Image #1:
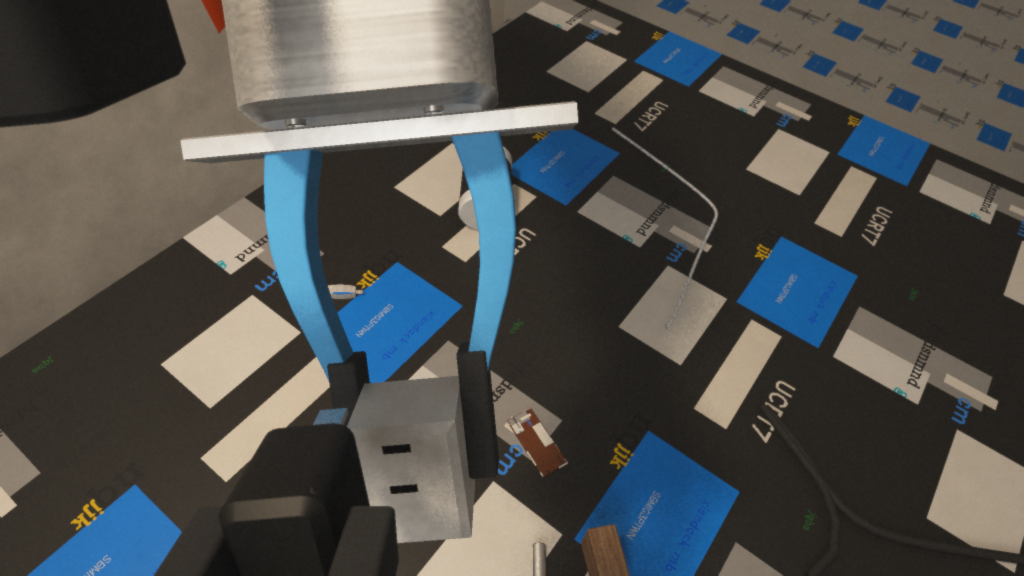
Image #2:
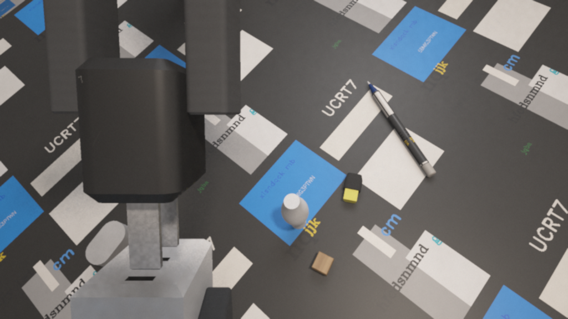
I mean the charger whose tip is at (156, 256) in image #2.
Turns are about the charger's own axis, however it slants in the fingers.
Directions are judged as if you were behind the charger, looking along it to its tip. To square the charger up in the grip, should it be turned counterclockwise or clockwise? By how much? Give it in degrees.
6° clockwise

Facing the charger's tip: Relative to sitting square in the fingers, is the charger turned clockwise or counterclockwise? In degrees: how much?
6° clockwise

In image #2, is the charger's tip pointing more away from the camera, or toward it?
away
